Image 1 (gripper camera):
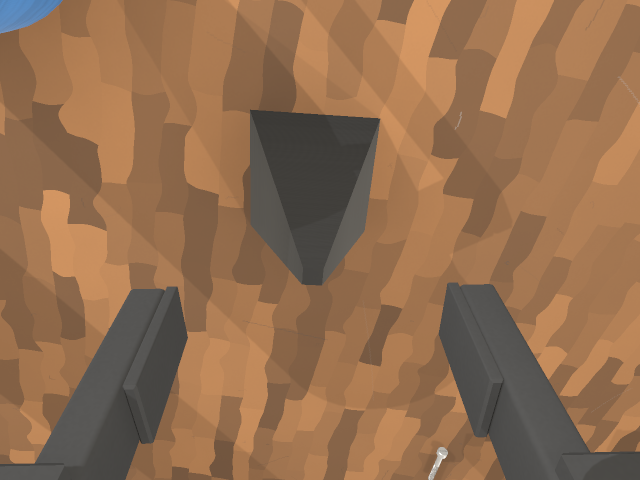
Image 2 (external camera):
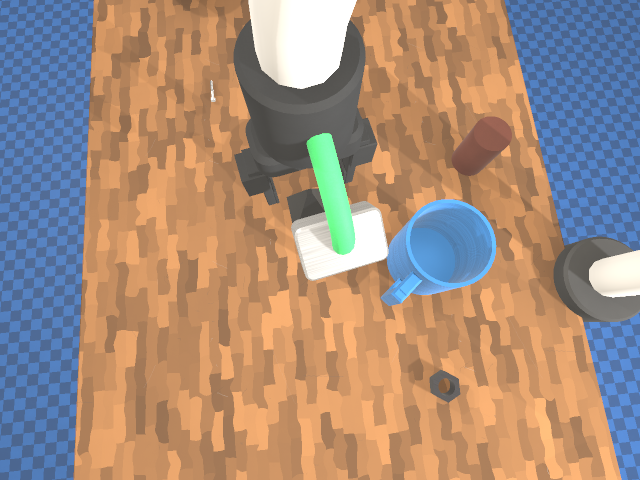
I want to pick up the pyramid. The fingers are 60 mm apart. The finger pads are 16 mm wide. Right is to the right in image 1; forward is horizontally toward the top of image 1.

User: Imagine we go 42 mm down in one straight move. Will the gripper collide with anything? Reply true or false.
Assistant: false
